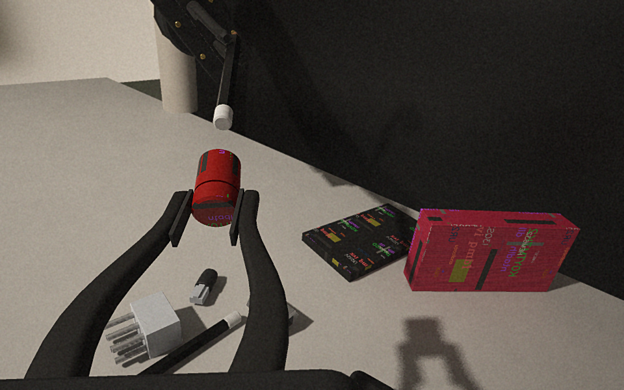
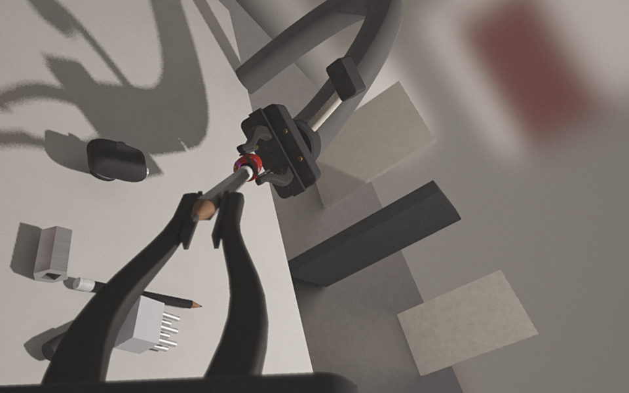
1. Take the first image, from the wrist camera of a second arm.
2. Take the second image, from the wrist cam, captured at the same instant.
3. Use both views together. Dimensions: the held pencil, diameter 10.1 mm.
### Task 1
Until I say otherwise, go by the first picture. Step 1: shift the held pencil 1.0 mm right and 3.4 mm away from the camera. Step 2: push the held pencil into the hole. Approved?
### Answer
Yes. It's already straight, so go ahead.
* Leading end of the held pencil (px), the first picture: [222, 124]
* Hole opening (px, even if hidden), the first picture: [220, 164]
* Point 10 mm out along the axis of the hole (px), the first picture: [221, 151]
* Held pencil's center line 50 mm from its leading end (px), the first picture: [228, 80]
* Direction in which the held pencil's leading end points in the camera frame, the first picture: [0.09, 0.71, -0.70]
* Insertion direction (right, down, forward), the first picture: [0.11, 0.72, -0.69]
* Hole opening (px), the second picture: [246, 169]
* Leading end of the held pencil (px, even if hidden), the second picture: [245, 172]
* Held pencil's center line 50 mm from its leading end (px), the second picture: [232, 184]
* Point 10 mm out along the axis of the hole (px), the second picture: [244, 171]
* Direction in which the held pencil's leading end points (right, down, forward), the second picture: [-0.04, -0.19, 0.98]
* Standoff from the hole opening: 29.6 mm
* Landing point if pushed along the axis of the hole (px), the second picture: [250, 167]
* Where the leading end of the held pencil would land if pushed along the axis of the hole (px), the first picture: [218, 159]
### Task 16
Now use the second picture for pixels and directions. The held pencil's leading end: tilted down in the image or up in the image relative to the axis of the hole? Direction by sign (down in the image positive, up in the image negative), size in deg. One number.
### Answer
1
